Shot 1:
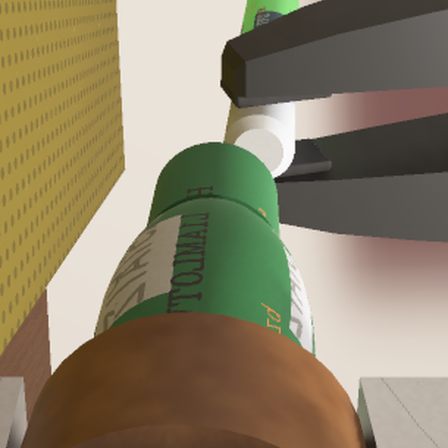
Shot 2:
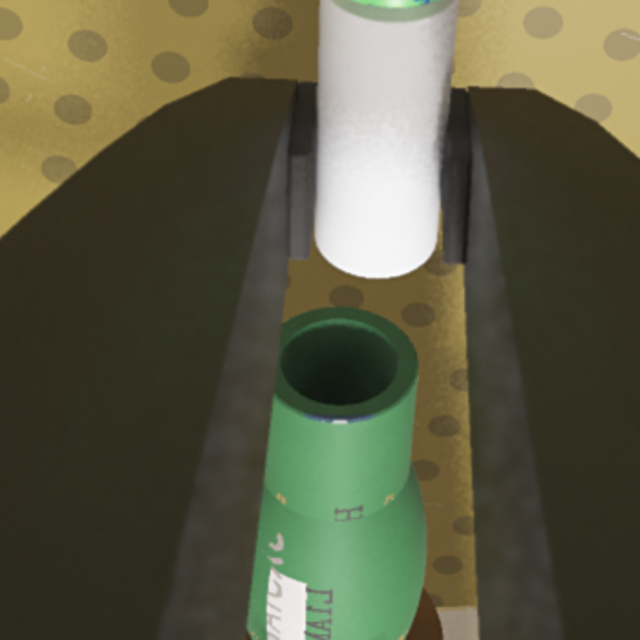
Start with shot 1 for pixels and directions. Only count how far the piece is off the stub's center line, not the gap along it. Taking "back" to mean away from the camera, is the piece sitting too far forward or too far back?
too far forward
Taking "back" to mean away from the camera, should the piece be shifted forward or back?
back
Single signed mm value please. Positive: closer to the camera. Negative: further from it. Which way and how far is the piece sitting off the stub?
2.6
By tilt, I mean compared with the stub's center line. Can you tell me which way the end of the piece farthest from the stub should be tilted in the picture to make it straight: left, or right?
Left
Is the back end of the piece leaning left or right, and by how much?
Right, 3°
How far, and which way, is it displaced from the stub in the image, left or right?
6.1 mm left
